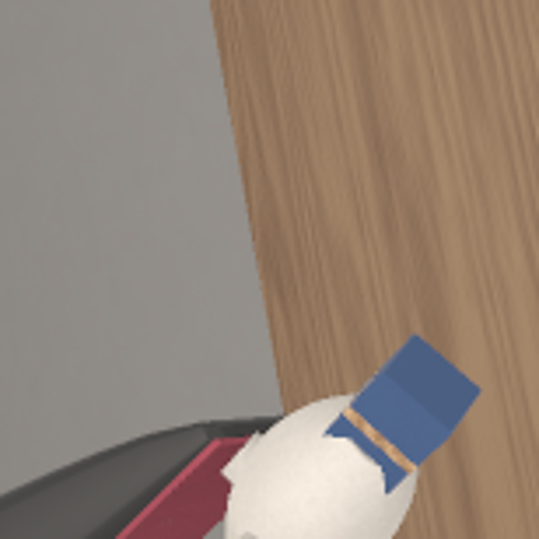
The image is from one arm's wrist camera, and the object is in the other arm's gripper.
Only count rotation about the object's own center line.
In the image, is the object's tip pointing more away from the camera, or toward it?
toward
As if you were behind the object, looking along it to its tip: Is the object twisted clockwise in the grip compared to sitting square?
yes
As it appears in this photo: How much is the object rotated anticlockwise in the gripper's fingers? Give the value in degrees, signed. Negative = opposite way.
29
